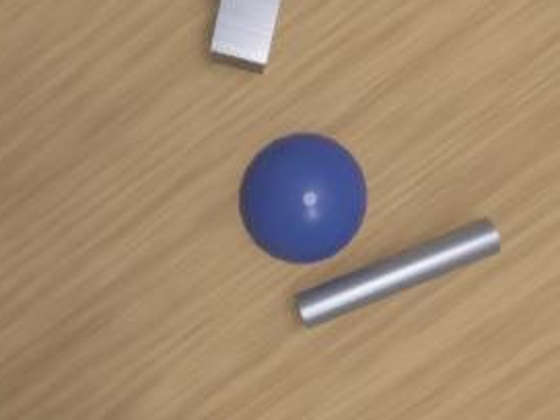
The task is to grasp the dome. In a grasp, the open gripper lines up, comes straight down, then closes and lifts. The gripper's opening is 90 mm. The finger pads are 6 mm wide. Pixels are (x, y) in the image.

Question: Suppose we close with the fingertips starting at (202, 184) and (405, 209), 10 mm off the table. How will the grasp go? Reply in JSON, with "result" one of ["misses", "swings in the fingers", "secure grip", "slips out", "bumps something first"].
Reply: {"result": "secure grip"}
